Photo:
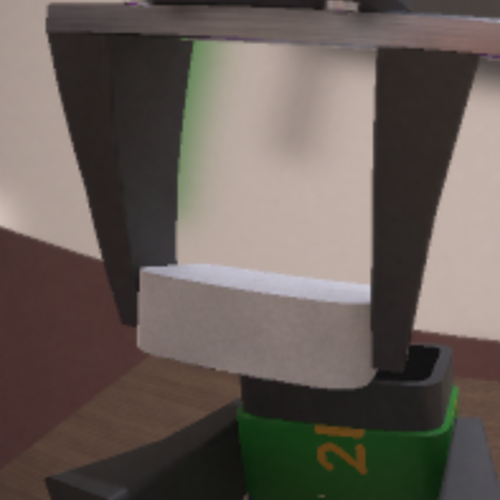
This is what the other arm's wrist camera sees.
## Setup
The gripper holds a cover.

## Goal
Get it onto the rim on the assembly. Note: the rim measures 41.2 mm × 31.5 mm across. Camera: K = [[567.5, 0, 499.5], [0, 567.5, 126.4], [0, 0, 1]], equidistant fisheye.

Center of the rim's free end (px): (351, 358)
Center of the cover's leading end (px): (267, 354)
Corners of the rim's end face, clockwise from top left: (230, 368), (287, 335), (454, 344), (440, 386)
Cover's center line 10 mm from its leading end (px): (269, 305)
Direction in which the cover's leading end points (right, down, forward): [-0.07, 0.98, -0.20]
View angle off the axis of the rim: 74°
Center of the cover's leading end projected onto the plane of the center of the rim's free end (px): (267, 366)
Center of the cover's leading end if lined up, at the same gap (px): (350, 347)
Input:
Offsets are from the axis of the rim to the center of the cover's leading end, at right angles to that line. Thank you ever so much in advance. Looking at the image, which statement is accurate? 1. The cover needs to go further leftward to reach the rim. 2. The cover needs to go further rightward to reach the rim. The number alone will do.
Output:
2
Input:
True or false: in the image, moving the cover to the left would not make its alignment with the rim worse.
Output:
False
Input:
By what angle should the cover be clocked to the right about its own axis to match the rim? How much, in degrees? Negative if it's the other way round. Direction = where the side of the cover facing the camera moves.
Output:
-4
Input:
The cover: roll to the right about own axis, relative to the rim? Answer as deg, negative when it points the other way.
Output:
4
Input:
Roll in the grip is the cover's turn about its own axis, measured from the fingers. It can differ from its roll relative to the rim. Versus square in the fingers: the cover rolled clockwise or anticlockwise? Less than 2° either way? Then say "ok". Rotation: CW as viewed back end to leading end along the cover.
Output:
ok
